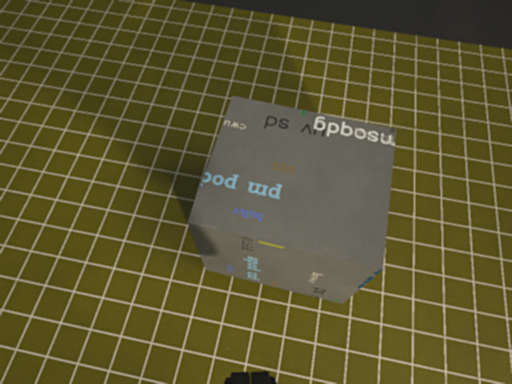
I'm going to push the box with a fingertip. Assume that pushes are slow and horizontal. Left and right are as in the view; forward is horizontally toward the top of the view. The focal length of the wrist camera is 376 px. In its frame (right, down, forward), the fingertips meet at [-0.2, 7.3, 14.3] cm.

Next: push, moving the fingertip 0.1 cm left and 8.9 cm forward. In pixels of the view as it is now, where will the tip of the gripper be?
[249, 178]

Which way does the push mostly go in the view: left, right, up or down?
up

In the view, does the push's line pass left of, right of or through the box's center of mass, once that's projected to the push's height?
Left of it

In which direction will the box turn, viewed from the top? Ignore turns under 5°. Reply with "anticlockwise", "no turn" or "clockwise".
clockwise

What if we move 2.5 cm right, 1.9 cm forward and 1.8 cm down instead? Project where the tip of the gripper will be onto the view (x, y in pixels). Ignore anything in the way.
[305, 334]

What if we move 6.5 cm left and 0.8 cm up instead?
[69, 383]

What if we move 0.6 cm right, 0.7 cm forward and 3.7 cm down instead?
[261, 365]

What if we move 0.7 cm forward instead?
[250, 362]

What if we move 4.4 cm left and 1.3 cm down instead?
[143, 383]
